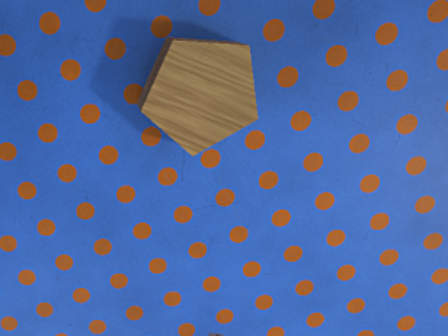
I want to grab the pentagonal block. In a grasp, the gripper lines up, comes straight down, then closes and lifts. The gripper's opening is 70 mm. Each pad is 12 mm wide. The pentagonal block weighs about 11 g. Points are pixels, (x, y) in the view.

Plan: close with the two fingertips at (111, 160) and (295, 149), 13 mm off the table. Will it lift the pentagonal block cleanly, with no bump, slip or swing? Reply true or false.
false
